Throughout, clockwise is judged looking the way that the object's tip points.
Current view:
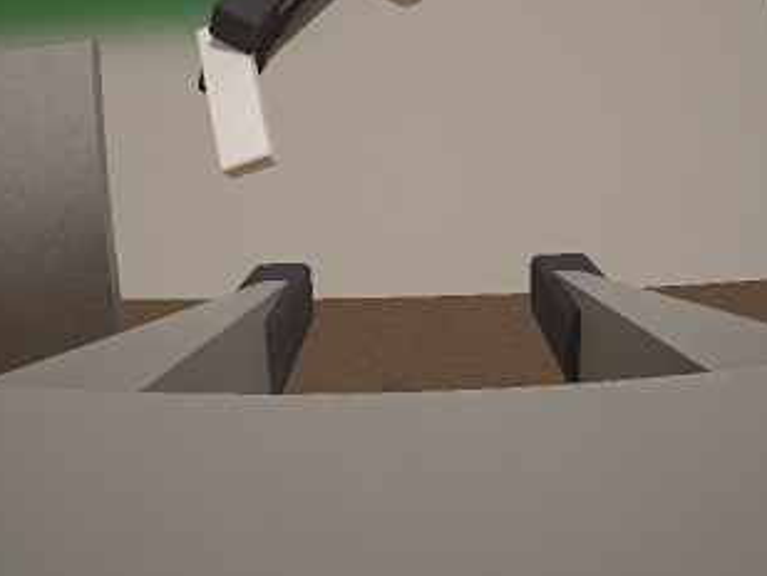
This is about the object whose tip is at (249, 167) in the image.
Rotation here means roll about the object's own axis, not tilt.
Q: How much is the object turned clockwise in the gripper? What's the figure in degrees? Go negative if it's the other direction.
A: 30
